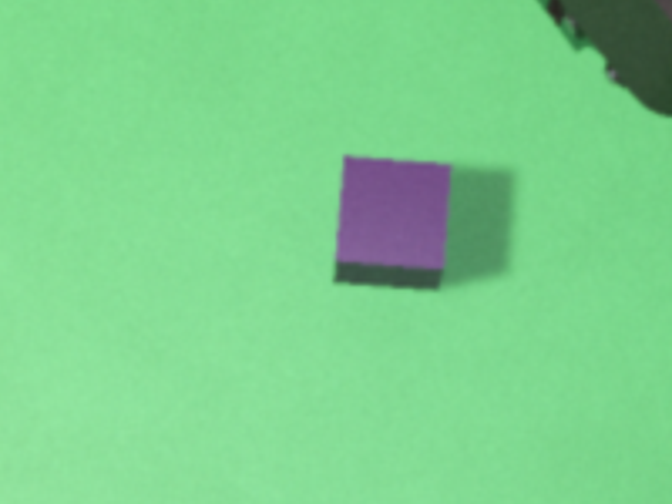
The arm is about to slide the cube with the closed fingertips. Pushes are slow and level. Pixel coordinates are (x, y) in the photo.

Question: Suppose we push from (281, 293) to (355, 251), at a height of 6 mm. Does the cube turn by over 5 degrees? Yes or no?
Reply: Yes
